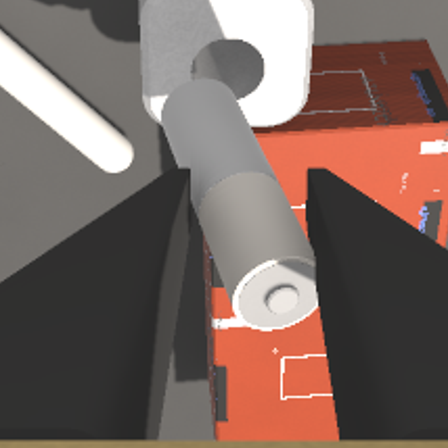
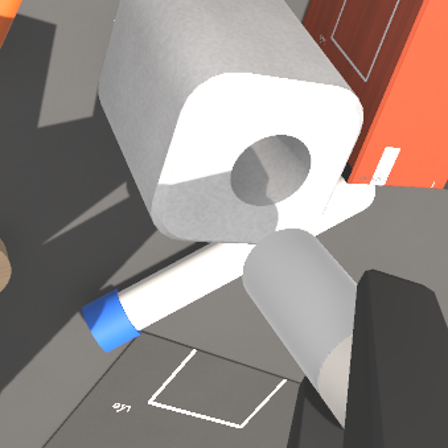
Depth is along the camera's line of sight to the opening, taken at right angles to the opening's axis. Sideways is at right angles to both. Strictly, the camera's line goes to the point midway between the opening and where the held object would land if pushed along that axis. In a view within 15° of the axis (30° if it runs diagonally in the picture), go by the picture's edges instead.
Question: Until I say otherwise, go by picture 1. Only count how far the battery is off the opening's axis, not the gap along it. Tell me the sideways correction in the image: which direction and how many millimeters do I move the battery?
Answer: Right, 6.6 mm
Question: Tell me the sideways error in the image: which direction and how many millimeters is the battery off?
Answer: Left, 6.6 mm
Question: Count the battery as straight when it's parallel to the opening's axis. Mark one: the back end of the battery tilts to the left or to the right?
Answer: right
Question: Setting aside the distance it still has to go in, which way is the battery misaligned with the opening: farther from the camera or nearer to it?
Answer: Nearer
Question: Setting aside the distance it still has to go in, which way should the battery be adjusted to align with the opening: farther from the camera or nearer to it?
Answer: Farther
